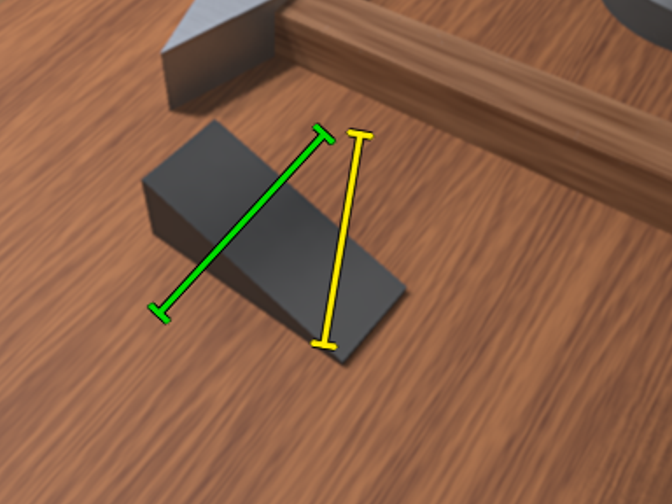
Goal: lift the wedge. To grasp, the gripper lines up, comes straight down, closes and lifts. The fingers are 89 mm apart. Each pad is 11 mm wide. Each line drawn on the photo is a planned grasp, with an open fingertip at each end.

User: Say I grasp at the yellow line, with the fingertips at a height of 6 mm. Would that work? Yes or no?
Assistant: No
